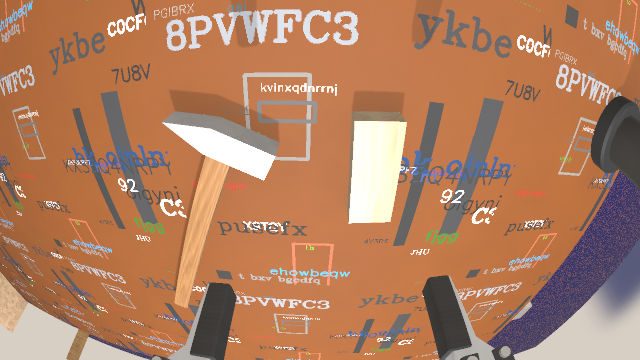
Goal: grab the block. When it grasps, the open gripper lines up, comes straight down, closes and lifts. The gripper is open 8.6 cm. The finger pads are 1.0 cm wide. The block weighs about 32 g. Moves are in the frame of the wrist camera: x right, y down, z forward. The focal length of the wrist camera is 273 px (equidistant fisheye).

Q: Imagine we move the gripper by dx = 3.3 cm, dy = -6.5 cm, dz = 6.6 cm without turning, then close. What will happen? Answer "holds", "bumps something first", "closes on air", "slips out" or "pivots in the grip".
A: closes on air

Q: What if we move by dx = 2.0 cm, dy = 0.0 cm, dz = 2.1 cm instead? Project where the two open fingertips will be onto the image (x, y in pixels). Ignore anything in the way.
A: (283, 277) and (444, 267)

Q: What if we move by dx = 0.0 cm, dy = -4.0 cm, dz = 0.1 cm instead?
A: (230, 203) and (428, 197)

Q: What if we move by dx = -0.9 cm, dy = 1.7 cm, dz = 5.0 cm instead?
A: (245, 284) and (380, 282)

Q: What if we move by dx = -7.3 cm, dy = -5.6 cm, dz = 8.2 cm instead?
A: (177, 172) and (283, 167)
